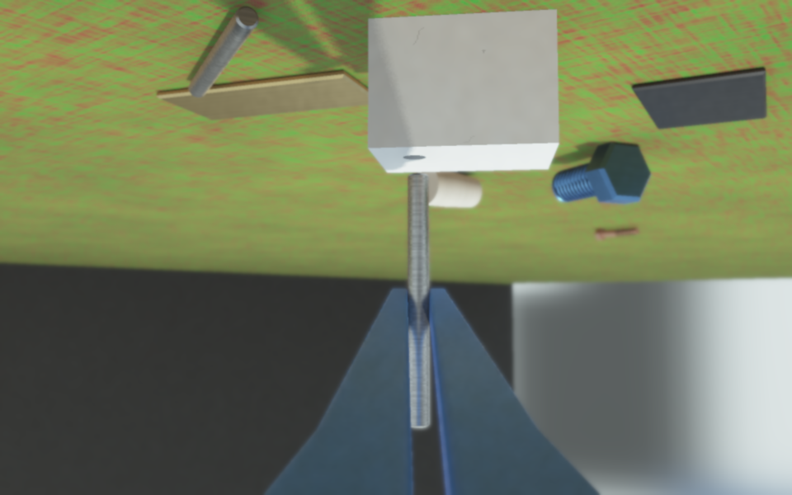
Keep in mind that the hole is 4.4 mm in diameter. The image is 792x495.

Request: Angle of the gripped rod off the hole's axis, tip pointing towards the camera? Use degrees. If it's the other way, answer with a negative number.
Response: 0.0
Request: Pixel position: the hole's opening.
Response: (414, 157)
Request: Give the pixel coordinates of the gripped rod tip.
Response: (418, 174)
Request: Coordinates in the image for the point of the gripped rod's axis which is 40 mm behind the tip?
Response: (418, 388)
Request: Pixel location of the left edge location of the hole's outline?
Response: (403, 157)
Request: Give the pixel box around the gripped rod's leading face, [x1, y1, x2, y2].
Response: [409, 173, 426, 176]
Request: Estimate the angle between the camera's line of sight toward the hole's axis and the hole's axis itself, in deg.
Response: 78.5 degrees
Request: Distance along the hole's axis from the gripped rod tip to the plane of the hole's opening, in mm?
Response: 3.3 mm
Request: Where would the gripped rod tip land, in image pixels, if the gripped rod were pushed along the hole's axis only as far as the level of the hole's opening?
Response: (418, 157)
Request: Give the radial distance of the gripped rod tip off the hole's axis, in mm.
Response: 0.7 mm
